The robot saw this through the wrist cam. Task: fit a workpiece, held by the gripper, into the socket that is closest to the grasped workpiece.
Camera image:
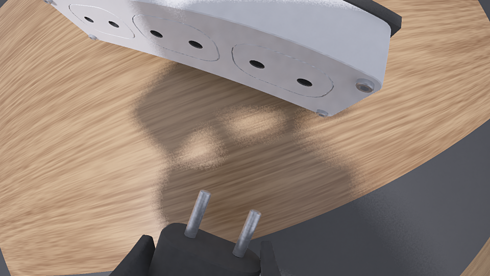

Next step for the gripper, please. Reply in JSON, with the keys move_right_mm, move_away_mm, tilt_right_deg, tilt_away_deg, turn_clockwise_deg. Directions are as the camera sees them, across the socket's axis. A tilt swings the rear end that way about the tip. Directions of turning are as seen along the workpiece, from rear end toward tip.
{"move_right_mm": 0.0, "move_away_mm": 0.0, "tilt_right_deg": 0, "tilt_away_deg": 0, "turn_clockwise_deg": 0}

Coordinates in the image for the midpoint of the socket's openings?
(280, 73)

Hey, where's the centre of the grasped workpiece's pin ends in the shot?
(231, 201)

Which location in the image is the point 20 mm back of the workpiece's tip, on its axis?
(211, 249)

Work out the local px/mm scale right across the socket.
2.7

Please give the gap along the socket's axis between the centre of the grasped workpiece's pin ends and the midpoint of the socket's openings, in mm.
50.0

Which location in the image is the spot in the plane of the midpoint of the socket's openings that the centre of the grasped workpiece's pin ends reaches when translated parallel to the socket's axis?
(280, 73)

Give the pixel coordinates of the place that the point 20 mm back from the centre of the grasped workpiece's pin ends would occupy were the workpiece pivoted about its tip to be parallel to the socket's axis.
(211, 249)
